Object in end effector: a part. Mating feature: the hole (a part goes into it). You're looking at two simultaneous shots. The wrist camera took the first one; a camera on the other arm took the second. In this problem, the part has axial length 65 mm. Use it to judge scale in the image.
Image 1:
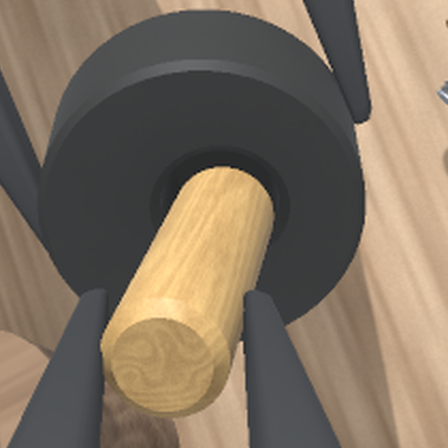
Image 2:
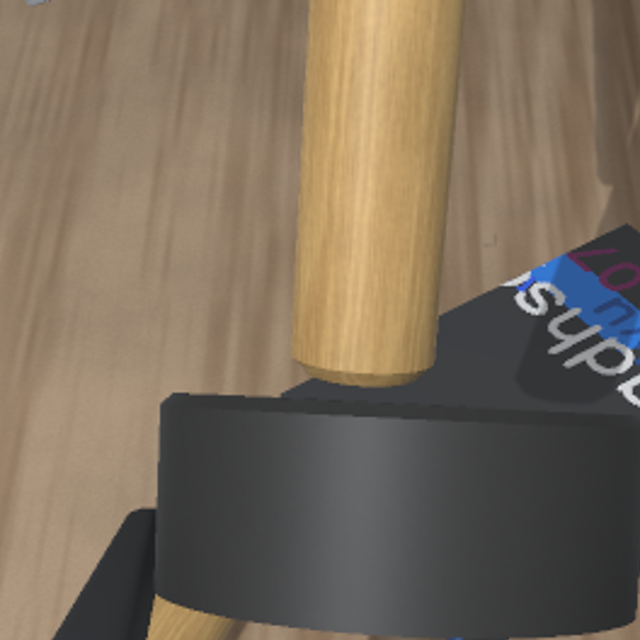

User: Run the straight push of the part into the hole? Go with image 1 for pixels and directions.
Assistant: No. Swing the part's back end 7° right and 12° away from the camera, pivoting on its tip. Then slide it straight in.
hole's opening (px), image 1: [219, 208]
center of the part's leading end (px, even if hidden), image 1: [225, 212]
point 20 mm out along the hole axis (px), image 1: [218, 268]
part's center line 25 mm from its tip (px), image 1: [205, 260]
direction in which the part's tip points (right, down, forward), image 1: [0.20, -0.40, 0.89]
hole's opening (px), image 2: [371, 402]
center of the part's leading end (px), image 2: [361, 373]
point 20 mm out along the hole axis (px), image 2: [380, 235]
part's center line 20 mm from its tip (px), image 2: [373, 204]
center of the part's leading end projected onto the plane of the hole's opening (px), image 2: [359, 401]
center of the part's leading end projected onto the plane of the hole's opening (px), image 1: [225, 202]
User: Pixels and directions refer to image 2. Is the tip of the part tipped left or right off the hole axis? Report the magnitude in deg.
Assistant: 1° left
